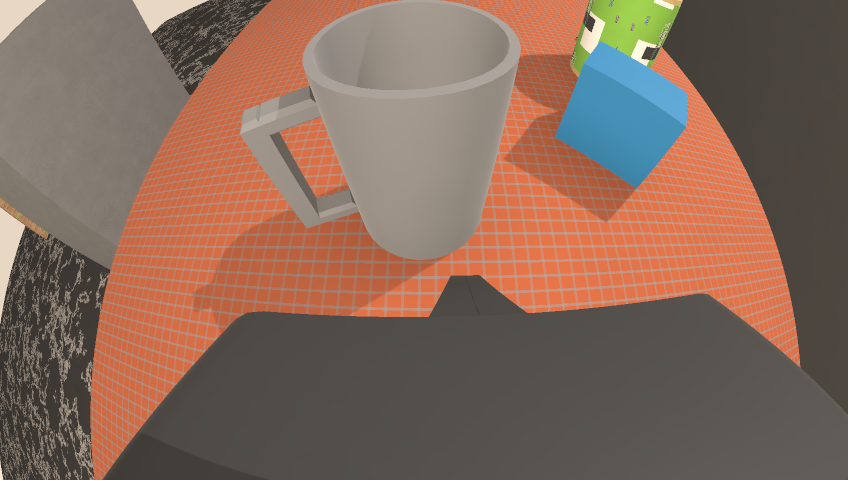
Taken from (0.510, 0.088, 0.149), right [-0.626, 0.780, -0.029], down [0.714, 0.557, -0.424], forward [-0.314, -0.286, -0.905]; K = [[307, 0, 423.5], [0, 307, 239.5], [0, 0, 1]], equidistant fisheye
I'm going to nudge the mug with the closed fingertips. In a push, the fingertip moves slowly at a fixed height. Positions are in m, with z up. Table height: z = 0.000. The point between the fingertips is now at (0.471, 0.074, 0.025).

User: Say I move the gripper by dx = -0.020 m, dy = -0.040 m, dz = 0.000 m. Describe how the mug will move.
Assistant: It slides along with almost no turn.
